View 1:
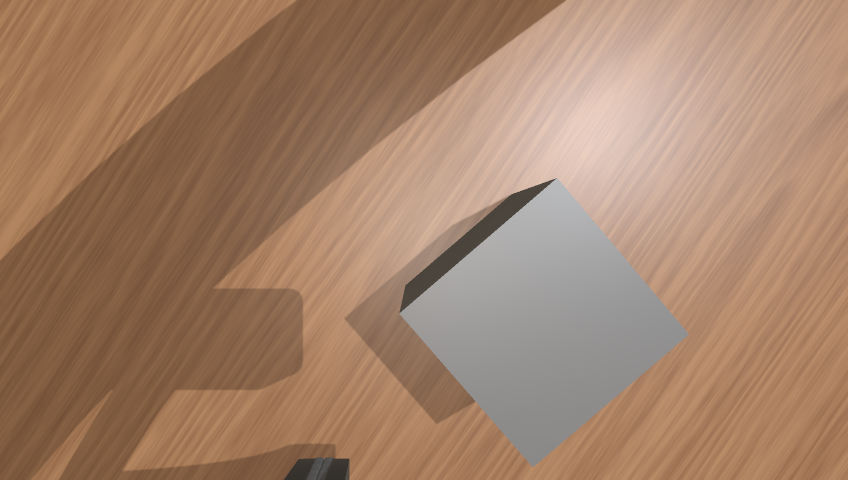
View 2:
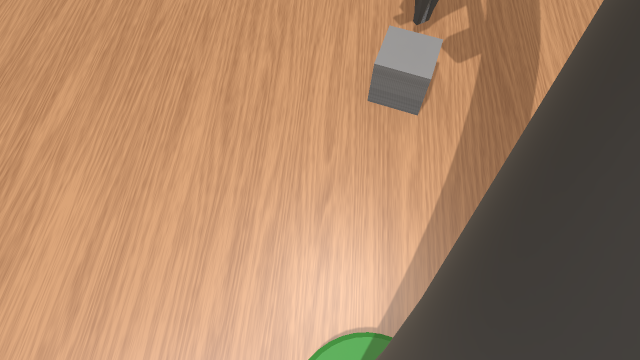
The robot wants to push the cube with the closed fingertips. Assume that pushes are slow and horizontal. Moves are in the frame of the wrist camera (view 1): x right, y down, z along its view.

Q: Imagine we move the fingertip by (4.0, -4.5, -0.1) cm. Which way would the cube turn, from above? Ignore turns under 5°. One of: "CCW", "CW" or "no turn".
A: CW
